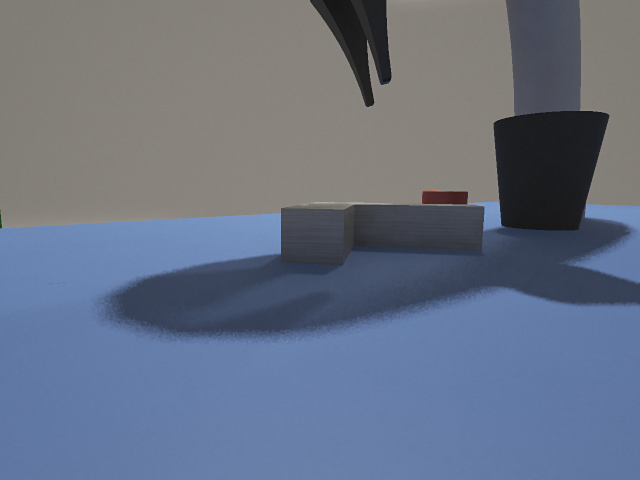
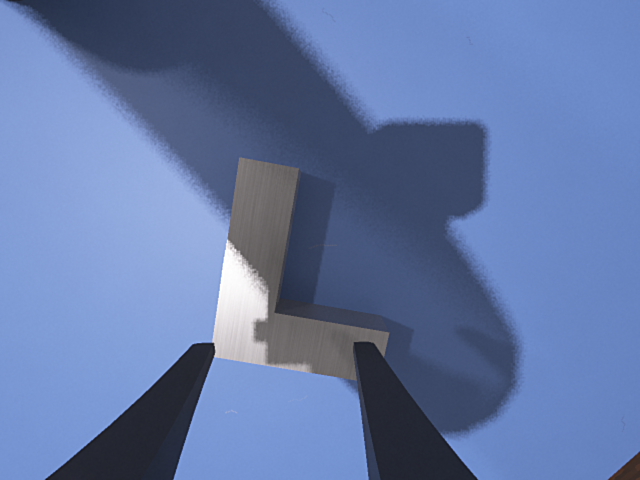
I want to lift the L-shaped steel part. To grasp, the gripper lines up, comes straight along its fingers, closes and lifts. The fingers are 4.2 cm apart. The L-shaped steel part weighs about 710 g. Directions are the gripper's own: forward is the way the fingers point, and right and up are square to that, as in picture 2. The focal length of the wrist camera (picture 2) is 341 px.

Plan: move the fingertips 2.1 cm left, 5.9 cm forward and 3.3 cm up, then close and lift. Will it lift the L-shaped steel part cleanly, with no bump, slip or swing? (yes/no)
no

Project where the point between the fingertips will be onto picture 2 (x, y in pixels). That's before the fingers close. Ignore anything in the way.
(243, 190)

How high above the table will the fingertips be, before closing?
2.9 cm

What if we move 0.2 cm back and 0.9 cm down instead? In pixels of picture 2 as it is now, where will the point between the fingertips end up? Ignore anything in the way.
(284, 373)
